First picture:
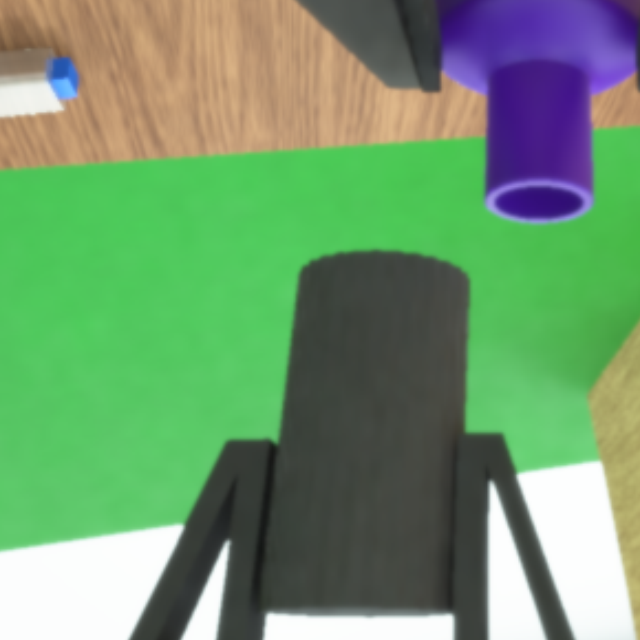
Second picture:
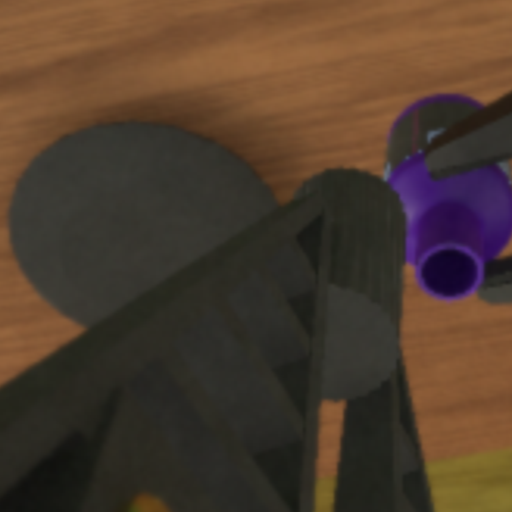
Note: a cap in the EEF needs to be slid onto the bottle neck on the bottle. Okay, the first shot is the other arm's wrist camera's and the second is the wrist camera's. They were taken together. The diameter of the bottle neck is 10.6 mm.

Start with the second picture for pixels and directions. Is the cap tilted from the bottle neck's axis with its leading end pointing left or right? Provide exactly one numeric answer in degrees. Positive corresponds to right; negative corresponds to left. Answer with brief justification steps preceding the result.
Leading end at (347, 220)
30 mm back along its center line: (326, 345)
If it were straight, that would be at (326, 345)
The difference has a component of 0.0 px right
At about 8.48 px/mm, that's 0.0 / 8.48 = 0.0 mm
Its tail end leans asin(0.0 / 30) = 0° that way
Final answer: 0

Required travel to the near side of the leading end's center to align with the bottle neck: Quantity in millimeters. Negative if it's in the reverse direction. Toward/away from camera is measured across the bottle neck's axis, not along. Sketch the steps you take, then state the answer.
The second picture: leading end at (347, 220), bottle neck at (449, 272)
The first picture: leading end at (385, 278), bottle neck at (539, 203)
Let g be the gap along the axis, d the offset away from the second picture's camera, and s the offset to the right in the second picture
s ≈ -15.7 mm
In the second picture it looks -7.8 mm out along the axis: 0.54 g + 0.84 d + 0.08 s = -7.8
In the first picture it looks 7.7 mm out along the axis: 0.93 g + 0.15 d - 0.35 s = 7.7
Solving: g = 4.0 mm, d = -10.4 mm
Final answer: -10.4
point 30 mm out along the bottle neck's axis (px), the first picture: (539, 549)
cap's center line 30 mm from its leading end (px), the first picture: (359, 613)
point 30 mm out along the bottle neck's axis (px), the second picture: (451, 399)
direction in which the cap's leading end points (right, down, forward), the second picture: [0.03, -0.46, 0.89]
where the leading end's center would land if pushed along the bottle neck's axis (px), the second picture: (349, 206)
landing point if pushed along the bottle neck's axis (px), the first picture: (388, 240)
